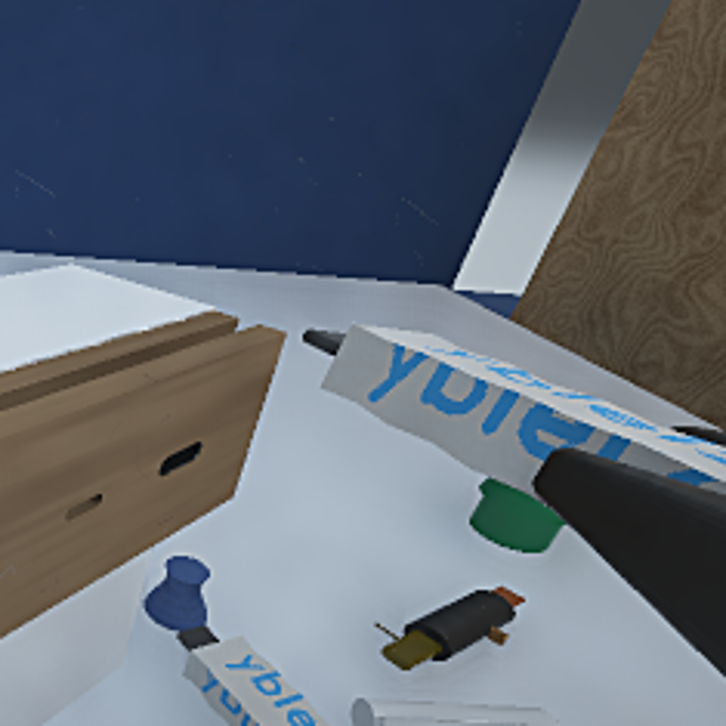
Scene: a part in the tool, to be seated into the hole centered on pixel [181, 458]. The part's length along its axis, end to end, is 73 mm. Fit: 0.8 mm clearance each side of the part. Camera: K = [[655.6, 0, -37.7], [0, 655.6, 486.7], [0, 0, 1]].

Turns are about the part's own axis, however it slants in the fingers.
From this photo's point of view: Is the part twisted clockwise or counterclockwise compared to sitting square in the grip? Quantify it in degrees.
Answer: 9° clockwise
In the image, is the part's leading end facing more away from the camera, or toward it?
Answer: Away
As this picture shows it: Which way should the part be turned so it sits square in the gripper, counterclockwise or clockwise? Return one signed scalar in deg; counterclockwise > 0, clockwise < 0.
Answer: 9
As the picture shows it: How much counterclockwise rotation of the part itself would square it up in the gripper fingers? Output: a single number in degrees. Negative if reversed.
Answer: 9
